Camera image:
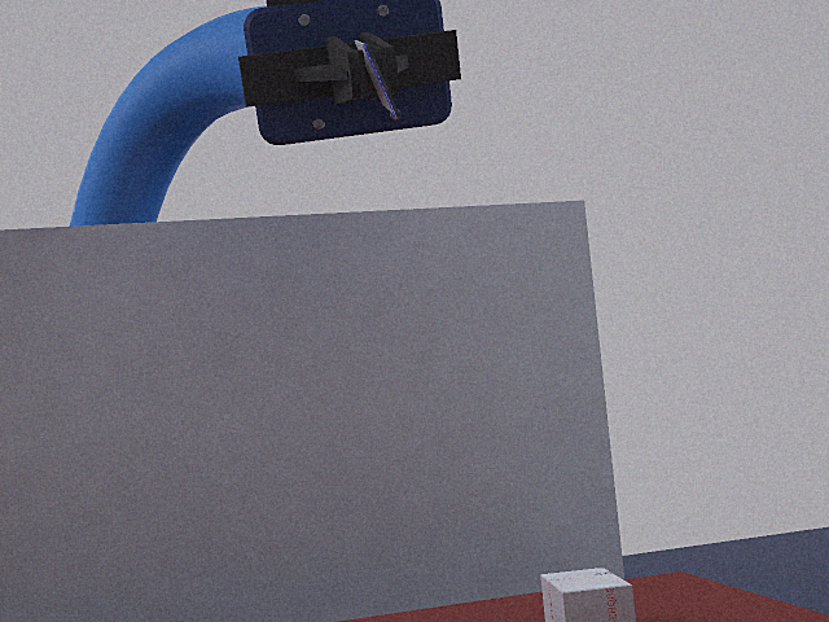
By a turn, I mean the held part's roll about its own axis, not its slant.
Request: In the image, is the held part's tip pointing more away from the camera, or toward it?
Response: toward
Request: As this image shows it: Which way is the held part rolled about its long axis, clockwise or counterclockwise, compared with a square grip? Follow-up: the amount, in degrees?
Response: counterclockwise, 17.5°
